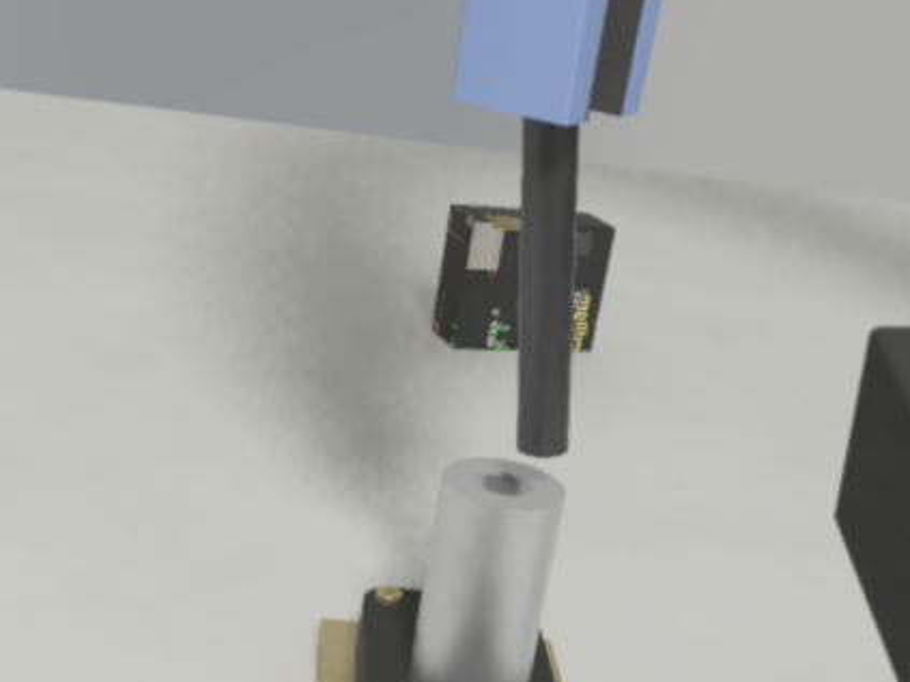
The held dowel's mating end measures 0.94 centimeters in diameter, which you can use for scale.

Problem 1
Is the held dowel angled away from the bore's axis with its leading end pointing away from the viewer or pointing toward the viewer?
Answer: Away
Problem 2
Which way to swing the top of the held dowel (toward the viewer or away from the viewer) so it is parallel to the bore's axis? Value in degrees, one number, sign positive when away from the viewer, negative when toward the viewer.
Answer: 2
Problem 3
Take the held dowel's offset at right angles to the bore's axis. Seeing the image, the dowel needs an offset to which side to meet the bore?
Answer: The left
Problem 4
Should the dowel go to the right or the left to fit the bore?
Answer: It should go to the left.
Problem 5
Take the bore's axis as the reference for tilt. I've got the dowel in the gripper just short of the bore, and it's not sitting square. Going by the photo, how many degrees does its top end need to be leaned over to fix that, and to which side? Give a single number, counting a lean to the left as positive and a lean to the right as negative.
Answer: -9°
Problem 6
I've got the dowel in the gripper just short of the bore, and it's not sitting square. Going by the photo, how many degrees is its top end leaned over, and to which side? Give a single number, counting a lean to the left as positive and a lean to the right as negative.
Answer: 9°
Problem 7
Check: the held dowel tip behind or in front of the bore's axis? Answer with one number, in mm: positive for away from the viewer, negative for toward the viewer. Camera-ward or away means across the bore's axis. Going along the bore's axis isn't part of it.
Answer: -2.5
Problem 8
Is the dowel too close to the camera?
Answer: Yes.
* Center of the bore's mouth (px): [504, 483]
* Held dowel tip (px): [542, 447]
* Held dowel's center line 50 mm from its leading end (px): [549, 167]
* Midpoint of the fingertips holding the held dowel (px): [548, 106]
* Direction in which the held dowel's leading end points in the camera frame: [0.00, 0.92, 0.39]
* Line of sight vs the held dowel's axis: 67°
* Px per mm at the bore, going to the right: 5.5
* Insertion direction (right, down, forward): [-0.15, 0.92, 0.37]
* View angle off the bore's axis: 67°
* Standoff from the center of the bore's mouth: 9.1 mm
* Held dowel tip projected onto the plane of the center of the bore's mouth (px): [533, 494]
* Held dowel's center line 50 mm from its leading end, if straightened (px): [595, 169]
